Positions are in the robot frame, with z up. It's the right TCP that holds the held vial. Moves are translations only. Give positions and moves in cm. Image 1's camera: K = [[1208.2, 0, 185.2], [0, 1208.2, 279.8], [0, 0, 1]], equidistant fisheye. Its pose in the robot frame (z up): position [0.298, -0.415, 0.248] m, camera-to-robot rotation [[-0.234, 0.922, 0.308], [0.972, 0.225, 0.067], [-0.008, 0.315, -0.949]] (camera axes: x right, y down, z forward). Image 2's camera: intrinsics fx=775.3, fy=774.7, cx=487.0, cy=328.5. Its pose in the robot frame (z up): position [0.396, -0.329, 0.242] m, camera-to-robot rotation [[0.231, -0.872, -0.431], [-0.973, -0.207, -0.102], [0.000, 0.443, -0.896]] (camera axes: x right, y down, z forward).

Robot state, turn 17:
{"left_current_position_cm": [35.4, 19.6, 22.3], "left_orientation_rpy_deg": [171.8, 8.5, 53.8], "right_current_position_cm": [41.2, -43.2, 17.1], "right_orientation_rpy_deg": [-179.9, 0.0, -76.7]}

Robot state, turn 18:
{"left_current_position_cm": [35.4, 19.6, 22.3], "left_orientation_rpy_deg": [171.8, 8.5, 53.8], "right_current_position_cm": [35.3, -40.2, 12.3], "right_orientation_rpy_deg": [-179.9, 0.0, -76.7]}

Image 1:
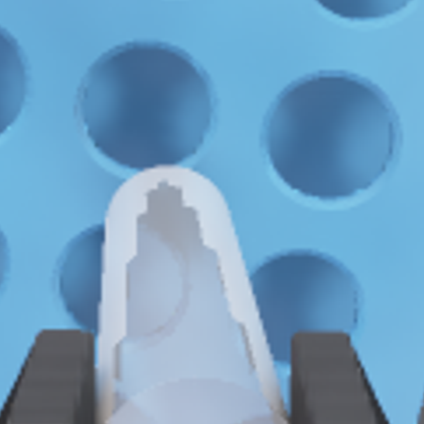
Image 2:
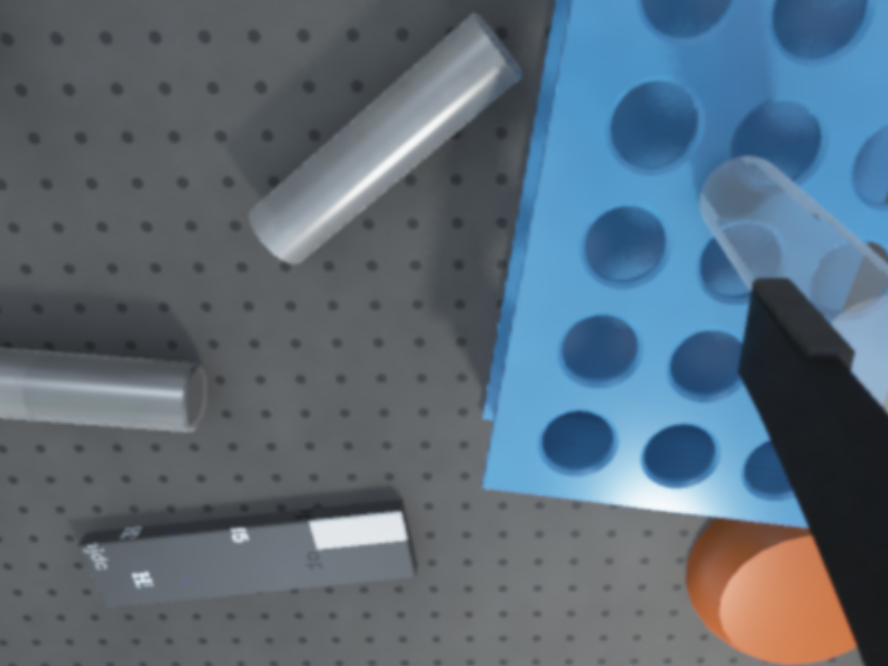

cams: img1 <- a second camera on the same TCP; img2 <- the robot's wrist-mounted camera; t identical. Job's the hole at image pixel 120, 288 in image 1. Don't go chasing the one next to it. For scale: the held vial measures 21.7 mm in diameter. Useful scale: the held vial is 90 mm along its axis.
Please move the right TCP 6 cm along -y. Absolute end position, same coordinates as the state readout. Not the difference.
[35.3, -46.2, 12.3]

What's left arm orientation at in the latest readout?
[171.8, 8.5, 53.8]

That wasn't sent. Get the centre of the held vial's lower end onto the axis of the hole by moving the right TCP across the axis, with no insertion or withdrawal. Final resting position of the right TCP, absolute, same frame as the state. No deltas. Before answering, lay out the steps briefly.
Now at [35.3, -40.2, 12.3]
Move by [1.4, -0.5, 0.0]
x: 35.3 + 1.4 = 36.7
y: -40.2 - 0.5 = -40.7
z: 12.3 + 0.0 = 12.3
Answer: [36.7, -40.7, 12.3]
